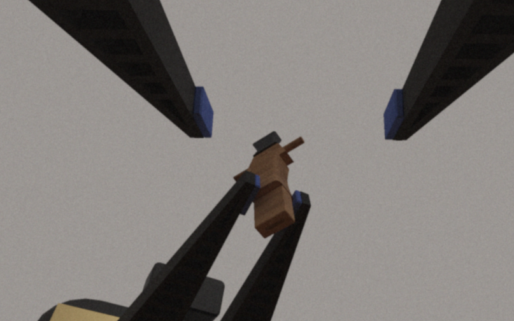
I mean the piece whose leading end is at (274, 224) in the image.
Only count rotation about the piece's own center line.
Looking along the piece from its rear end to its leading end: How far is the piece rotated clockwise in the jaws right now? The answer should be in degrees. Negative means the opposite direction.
-31
